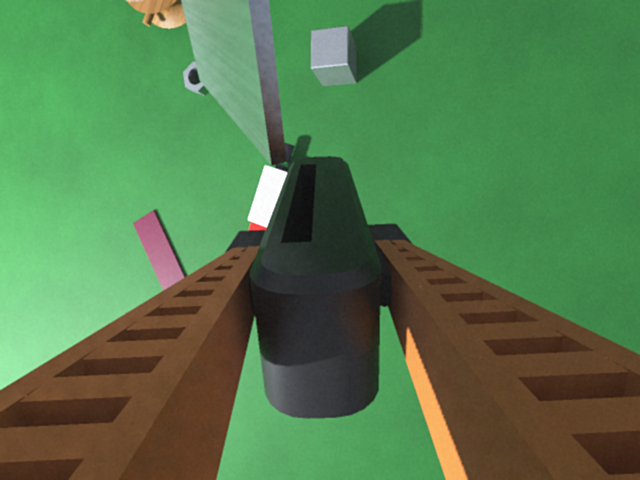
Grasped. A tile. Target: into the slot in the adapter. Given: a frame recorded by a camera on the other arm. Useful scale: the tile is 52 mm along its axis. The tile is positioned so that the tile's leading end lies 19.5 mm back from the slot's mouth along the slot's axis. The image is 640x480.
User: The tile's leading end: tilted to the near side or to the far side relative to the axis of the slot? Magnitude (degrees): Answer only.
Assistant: Far side, 16 degrees

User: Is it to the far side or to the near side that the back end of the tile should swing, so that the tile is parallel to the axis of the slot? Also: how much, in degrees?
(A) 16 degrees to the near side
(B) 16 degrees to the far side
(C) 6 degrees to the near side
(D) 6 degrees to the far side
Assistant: B

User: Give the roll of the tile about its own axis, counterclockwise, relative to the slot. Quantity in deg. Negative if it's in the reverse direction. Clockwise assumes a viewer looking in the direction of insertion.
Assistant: 25

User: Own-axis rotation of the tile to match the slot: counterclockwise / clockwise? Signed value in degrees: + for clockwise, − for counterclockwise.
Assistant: 25

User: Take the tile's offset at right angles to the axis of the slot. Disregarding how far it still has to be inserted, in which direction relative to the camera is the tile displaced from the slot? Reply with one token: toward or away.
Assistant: away

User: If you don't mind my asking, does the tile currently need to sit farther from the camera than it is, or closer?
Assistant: closer

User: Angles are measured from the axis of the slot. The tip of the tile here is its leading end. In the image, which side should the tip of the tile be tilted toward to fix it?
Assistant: Left

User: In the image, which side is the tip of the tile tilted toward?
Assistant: Right
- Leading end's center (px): (233, 112)
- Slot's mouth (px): (304, 190)
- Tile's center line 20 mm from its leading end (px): (217, 27)
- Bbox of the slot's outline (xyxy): [280, 163, 316, 243]
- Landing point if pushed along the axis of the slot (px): (242, 184)
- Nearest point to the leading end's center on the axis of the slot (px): (299, 111)
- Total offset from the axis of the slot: 20.4 mm
